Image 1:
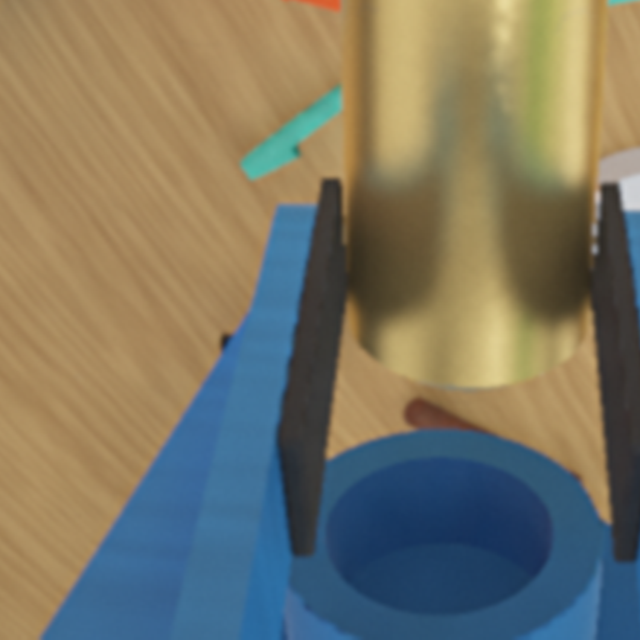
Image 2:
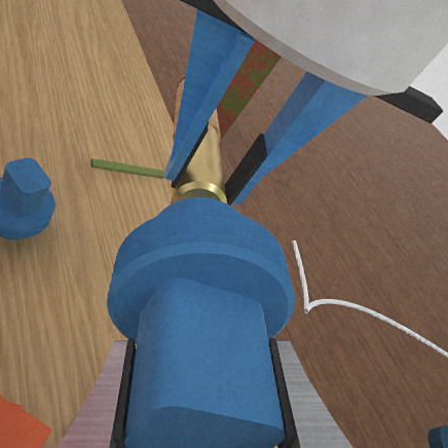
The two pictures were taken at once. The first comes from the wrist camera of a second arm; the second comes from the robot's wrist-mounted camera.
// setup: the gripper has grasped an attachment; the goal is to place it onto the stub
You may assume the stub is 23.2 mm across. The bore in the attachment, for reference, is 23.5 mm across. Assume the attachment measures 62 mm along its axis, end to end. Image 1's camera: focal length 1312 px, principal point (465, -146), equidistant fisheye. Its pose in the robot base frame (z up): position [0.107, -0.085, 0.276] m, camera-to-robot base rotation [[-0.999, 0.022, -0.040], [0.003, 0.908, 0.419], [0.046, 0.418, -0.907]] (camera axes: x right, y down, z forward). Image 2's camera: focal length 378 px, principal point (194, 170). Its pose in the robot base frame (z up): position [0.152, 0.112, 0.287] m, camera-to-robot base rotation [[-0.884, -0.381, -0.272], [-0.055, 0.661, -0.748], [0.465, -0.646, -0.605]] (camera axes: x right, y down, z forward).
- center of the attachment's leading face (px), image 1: (439, 531)
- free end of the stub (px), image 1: (468, 331)
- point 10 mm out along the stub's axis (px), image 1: (466, 410)
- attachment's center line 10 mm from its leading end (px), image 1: (440, 593)
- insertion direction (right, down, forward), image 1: [0.01, -0.97, -0.25]
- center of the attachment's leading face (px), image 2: (199, 235)
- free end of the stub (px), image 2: (198, 207)
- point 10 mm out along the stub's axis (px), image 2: (199, 223)
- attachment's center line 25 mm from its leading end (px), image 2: (200, 295)
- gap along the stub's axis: 23 mm
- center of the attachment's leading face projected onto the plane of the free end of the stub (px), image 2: (198, 196)
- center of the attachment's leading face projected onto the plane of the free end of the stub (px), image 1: (440, 360)
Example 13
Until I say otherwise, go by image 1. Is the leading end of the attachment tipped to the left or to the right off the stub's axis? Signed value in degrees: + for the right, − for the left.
-1
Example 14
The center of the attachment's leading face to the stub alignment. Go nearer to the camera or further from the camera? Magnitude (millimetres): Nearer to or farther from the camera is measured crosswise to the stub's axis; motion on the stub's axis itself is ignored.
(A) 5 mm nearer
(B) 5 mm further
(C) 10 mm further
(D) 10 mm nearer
B
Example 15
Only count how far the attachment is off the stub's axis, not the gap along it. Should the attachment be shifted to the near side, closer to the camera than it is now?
No
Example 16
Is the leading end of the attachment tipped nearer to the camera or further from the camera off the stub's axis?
nearer
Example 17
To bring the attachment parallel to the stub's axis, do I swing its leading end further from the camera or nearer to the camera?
further
